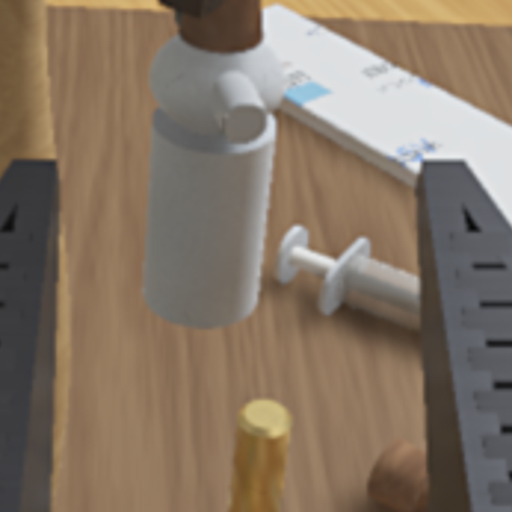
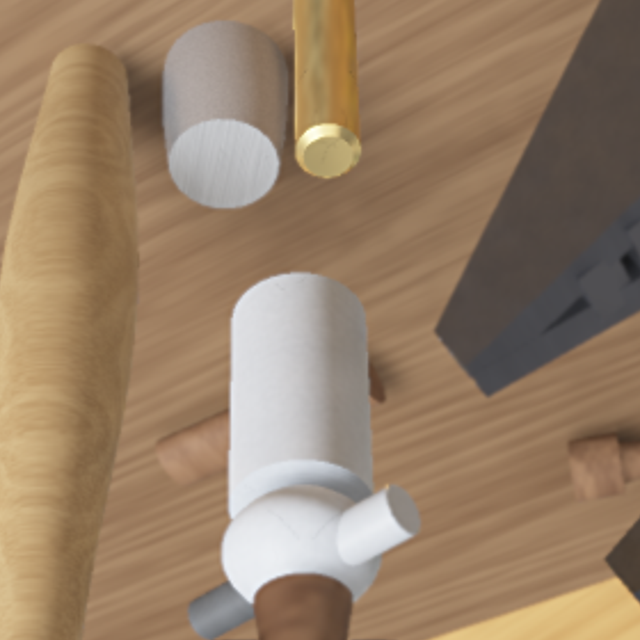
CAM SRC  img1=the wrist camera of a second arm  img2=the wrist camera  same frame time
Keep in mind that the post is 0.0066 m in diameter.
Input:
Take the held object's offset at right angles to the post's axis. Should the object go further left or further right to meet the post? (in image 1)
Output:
right
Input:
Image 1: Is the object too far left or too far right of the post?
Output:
left
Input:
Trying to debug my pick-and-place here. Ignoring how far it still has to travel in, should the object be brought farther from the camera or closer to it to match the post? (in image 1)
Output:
Closer
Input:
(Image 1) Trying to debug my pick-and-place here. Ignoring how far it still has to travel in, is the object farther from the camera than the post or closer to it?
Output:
Farther
